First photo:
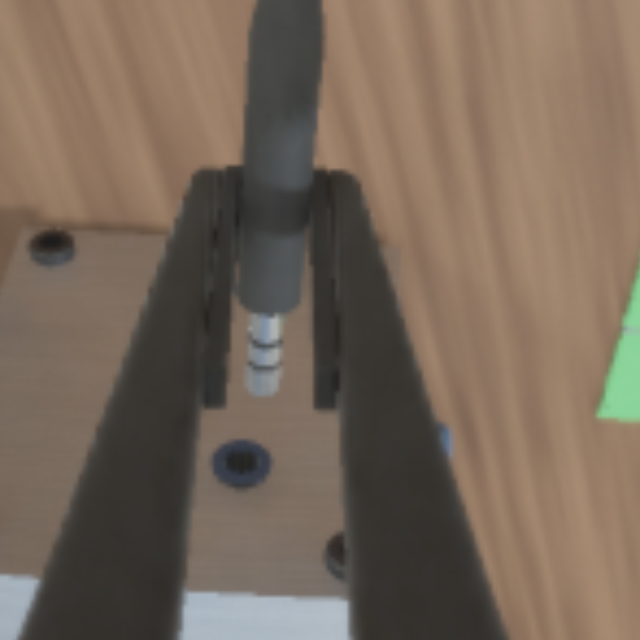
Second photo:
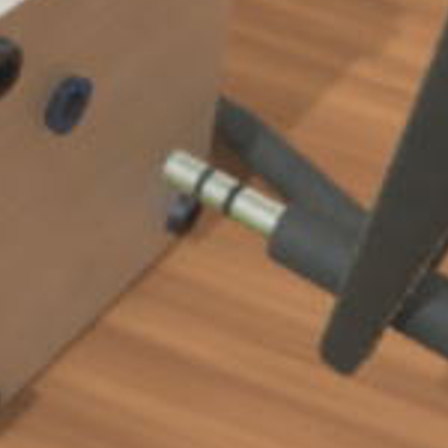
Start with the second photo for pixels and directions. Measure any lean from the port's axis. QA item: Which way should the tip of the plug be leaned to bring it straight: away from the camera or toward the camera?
The tip should be leaned 5.0° toward the camera.
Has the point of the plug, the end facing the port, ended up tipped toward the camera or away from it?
Away from it
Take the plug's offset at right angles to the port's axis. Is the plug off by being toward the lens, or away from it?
Toward the lens, 3.5 mm.
